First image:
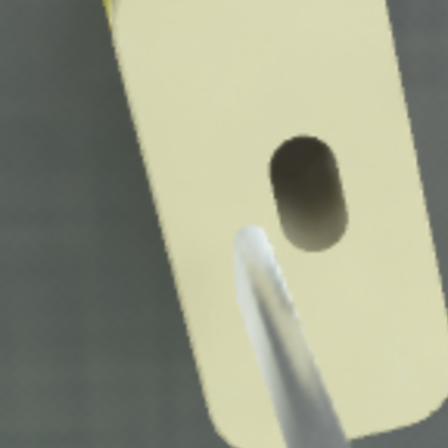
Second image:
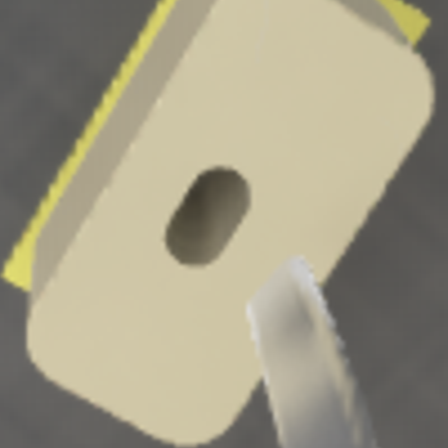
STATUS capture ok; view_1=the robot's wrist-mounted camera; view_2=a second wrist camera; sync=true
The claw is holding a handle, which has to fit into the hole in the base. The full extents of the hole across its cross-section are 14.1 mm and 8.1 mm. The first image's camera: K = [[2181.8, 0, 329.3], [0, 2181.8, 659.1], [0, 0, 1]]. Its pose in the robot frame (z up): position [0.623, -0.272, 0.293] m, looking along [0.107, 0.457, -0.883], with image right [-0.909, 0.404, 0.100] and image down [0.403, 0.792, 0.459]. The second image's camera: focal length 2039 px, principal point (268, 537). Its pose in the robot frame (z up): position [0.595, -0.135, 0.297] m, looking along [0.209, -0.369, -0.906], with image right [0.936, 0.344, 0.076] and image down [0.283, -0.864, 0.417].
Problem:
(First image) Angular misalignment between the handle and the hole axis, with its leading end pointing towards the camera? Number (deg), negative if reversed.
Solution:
4

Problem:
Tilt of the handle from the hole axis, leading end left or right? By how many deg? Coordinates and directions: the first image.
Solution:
Left, 2°

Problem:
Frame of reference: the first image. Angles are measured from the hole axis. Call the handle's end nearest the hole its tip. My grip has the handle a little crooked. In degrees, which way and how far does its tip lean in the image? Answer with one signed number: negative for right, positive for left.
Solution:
2°

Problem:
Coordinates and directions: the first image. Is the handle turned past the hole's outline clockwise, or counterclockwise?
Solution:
clockwise

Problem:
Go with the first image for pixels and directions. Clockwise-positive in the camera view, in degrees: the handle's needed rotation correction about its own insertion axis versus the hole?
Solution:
-10°

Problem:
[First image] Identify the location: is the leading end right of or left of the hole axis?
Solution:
Left

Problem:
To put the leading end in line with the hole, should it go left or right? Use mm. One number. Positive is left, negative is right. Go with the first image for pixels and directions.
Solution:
-8.6

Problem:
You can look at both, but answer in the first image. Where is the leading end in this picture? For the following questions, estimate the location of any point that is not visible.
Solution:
(247, 256)

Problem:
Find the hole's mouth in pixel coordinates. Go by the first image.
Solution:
(308, 194)

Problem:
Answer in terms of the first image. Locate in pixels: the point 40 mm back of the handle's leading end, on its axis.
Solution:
(299, 399)

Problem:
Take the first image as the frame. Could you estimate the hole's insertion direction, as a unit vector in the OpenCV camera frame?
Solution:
[-0.10, -0.46, 0.88]

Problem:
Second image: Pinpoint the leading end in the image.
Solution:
(276, 282)

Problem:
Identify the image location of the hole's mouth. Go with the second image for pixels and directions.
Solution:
(207, 217)

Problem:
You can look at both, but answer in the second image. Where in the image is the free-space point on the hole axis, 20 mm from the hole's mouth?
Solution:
(216, 263)

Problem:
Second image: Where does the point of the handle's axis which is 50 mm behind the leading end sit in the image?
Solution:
(313, 396)

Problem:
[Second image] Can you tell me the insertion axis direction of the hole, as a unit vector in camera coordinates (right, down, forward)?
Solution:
[-0.08, -0.42, 0.91]

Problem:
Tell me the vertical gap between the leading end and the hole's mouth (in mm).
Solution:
15.6 mm

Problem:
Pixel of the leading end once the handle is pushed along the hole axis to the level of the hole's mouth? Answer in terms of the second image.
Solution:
(267, 246)

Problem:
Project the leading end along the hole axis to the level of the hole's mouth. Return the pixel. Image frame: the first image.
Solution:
(238, 216)

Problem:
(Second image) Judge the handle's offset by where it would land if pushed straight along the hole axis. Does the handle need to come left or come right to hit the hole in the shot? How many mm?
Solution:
Left, 6.7 mm

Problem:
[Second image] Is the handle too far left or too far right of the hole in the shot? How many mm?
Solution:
Right, 6.7 mm

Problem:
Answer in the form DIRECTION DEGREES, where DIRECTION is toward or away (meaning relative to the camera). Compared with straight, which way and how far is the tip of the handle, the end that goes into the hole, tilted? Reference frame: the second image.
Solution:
away 4
